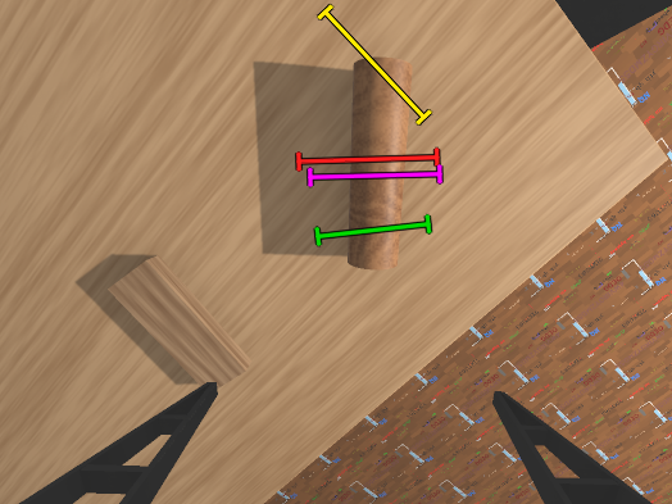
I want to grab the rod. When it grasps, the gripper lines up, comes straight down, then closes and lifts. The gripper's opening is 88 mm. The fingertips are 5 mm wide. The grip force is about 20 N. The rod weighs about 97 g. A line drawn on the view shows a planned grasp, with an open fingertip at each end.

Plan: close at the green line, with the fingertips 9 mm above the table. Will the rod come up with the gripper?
Yes
